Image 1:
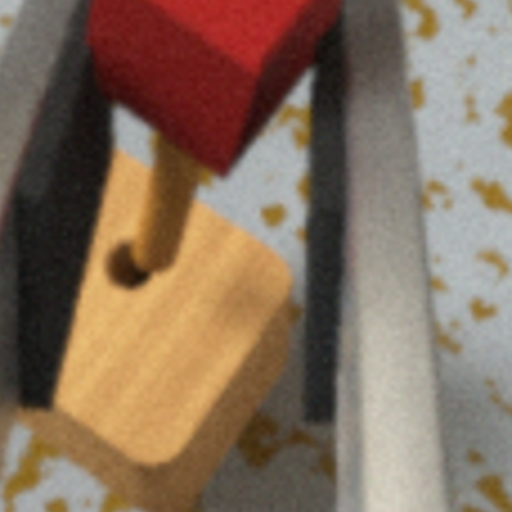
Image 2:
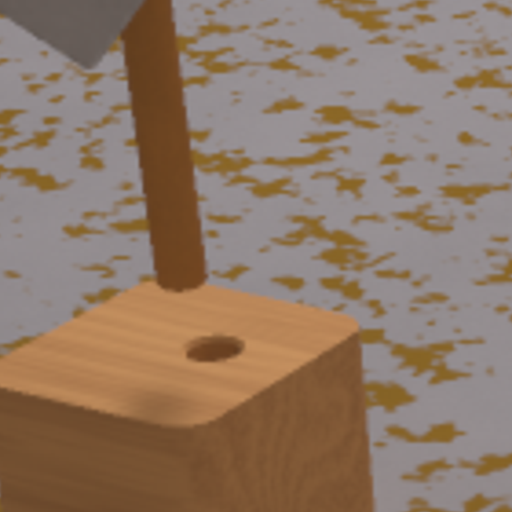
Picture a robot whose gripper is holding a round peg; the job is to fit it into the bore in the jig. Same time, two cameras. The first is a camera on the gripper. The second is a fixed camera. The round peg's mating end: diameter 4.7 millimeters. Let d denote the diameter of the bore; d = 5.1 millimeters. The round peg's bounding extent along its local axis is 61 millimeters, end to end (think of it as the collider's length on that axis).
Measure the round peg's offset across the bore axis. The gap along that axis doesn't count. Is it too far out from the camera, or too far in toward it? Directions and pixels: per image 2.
Too far in toward the camera, 3 mm.
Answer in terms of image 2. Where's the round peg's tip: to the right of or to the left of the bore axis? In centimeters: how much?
0.2 cm left
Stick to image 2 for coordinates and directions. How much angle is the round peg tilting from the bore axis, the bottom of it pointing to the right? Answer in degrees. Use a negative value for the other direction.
1
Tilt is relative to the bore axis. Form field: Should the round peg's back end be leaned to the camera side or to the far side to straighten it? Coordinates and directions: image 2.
The back end should be leaned 8° to the far side.
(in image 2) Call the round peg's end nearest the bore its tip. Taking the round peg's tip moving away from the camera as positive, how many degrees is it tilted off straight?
8°
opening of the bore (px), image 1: (131, 264)
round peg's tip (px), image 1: (155, 251)
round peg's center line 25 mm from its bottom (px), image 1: (181, 151)
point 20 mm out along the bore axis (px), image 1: (118, 190)
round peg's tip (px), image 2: (181, 278)
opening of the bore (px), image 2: (212, 348)
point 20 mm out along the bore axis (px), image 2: (191, 149)
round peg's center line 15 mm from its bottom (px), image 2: (162, 135)
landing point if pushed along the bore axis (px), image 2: (191, 362)
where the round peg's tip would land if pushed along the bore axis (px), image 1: (159, 280)
